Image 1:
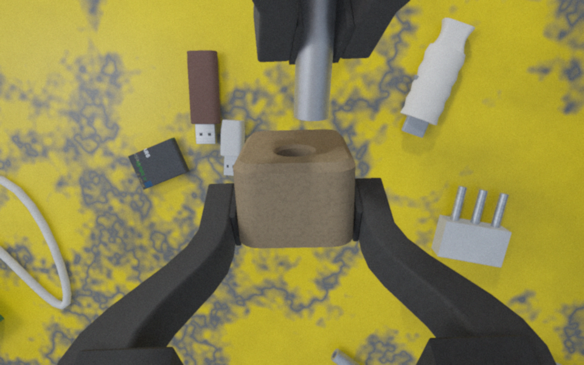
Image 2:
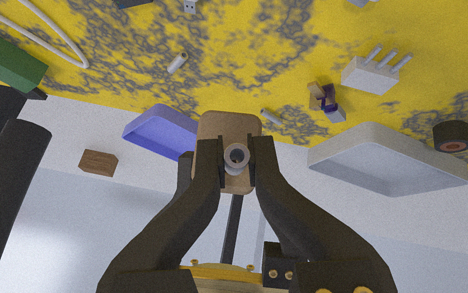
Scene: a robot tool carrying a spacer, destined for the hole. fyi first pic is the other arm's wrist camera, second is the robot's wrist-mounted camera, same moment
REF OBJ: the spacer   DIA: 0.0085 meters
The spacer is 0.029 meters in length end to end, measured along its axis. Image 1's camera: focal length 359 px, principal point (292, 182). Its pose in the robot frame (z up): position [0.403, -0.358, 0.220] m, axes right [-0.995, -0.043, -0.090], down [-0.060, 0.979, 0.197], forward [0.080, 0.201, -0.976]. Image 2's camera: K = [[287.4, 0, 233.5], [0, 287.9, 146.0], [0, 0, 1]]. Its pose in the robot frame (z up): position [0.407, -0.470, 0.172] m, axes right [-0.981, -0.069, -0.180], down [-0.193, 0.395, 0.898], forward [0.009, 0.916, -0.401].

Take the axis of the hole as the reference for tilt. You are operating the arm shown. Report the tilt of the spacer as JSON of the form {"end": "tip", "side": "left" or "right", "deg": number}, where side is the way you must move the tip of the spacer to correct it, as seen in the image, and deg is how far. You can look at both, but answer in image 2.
{"end": "tip", "side": "right", "deg": 2.8}
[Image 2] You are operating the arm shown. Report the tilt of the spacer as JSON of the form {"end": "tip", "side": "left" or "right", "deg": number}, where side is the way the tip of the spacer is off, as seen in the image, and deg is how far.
{"end": "tip", "side": "left", "deg": 2.8}
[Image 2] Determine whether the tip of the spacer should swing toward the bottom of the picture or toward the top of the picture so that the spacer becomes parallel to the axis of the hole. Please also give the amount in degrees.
down, 4.0°
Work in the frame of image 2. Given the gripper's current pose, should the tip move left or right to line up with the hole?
left
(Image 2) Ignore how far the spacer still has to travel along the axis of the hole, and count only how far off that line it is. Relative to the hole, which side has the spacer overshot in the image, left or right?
Right
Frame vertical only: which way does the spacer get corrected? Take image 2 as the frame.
Toward the top
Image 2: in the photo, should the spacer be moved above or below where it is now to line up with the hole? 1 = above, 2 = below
1
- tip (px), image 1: (311, 116)
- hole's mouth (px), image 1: (294, 150)
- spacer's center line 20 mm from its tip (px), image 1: (315, 27)
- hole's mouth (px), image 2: (225, 161)
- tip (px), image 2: (234, 165)
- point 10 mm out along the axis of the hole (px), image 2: (224, 157)
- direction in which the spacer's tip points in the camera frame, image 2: [-0.03, 0.17, 0.99]
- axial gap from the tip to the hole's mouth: 9.3 mm
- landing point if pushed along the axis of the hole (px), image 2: (234, 168)
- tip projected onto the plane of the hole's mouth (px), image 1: (311, 152)
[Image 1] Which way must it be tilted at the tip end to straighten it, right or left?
right
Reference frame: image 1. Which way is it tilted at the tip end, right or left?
left
